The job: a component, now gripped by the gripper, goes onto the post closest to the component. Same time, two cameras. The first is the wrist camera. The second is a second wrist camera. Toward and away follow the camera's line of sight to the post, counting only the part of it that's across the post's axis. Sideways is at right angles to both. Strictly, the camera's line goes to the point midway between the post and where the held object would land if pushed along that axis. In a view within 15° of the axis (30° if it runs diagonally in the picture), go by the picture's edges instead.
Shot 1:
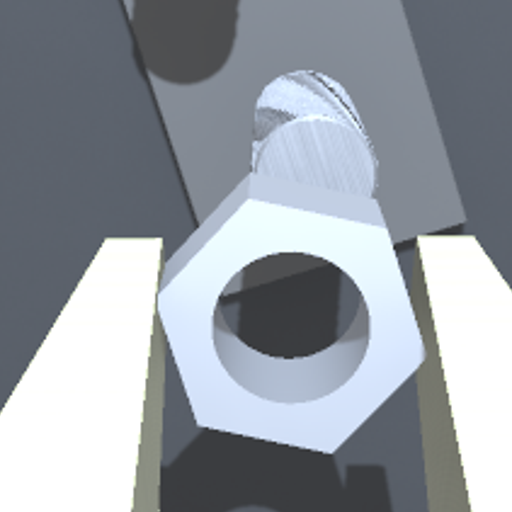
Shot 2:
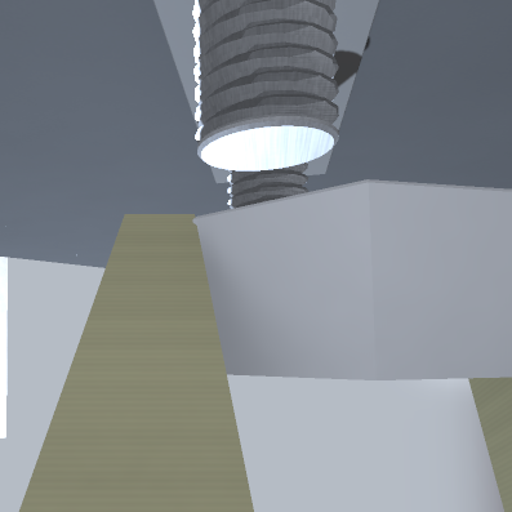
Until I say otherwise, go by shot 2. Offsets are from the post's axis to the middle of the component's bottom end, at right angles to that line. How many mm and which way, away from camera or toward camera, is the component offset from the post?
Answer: 9.2 mm toward the camera.
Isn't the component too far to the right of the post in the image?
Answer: Yes
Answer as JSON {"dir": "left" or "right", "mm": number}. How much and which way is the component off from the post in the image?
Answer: {"dir": "right", "mm": 7.2}
